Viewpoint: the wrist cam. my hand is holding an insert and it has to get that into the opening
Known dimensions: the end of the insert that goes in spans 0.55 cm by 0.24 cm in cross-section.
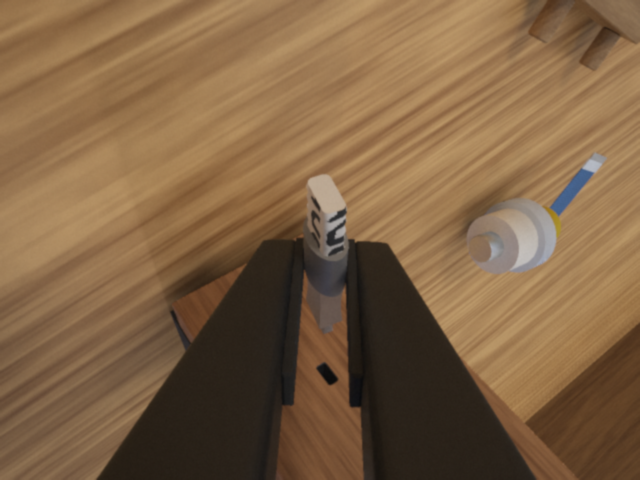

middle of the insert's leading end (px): (323, 323)
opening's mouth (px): (327, 373)
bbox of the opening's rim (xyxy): [316, 362, 338, 385]
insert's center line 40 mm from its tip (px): (326, 213)
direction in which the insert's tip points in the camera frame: [-0.01, 0.58, 0.81]
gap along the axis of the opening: 0.0163 m
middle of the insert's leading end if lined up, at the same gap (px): (327, 340)
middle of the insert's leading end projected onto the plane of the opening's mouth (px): (323, 356)
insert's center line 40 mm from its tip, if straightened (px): (324, 201)
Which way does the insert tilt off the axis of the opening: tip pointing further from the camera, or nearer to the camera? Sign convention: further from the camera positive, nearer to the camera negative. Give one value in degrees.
4
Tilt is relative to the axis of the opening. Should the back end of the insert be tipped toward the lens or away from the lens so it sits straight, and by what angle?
Away from the lens, 4°
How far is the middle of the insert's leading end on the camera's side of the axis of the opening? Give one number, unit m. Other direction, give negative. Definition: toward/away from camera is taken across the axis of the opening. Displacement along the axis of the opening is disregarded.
-0.0046
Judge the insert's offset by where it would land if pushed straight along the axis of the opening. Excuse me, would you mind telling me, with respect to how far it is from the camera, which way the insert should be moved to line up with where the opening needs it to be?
Nearer the camera
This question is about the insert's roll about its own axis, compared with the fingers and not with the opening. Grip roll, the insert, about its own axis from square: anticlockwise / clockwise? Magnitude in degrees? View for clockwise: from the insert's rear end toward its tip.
anticlockwise, 24 degrees
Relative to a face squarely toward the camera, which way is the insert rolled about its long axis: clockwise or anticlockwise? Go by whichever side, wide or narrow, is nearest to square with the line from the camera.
anticlockwise
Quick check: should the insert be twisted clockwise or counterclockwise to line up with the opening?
counterclockwise
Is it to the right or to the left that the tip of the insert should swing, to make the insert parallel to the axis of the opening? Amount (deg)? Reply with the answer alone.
right, 1 degree
